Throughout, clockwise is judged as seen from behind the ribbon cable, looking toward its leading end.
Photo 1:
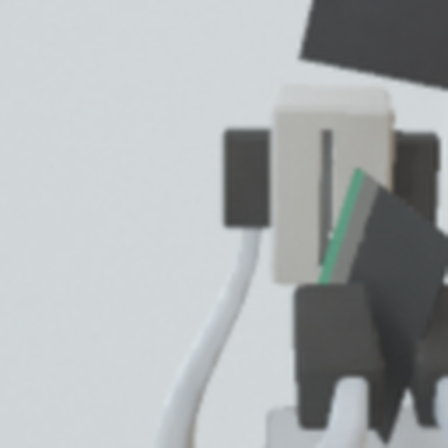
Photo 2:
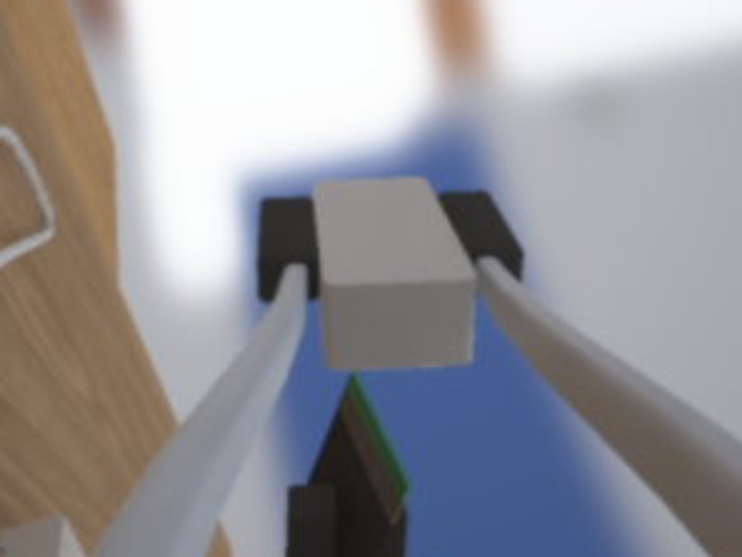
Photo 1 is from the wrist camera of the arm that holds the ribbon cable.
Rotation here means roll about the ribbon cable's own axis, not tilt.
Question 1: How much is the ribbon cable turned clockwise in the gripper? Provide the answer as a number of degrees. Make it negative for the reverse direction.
+18
